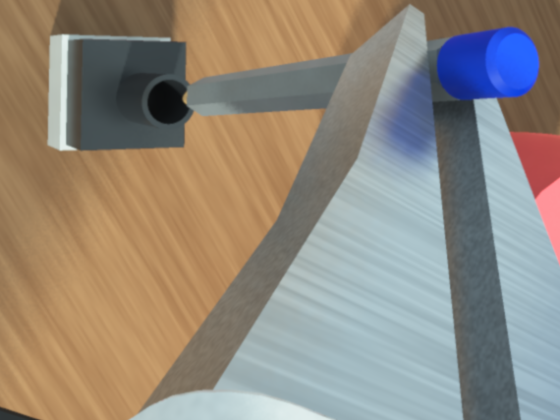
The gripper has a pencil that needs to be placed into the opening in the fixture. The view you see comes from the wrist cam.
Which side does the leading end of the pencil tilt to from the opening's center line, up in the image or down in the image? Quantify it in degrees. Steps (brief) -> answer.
Leading end at (183, 98)
50 mm back along its center line: (265, 89)
If it were straight, that would be at (260, 108)
The difference has a component of 19.0 px up in the image
At about 4.67 px/mm, that's 19.0 / 4.67 = 4.1 mm
Its rear end leans asin(4.1 / 50) = 5° that way, so its leading end points down in the image
Final answer: Down, 5 deg
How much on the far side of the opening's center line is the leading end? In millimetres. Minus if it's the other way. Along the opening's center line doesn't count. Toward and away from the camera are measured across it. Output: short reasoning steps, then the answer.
Leading end at (183, 98), opening at (169, 101)
Gap along the axis ≈ 13.3 mm
Pushed straight in, it lands at (167, 97)
Its miss has a component of 2.3 px toward the camera
Scale that way ≈ 3.5 px/mm
Offset = 2.3 / 3.5 = 0.7 mm
Final answer: -0.7
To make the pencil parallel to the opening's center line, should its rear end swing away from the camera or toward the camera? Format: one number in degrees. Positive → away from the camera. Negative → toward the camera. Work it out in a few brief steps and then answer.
If it were straight, the pencil would be seen about 19° from end-on
It's seen about 20° from end-on
Its rear end leans 20 - 19 = 1° away from the camera, so its leading end points toward the camera
Final answer: -1
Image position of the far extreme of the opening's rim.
(190, 104)
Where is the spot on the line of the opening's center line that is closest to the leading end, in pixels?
(185, 104)
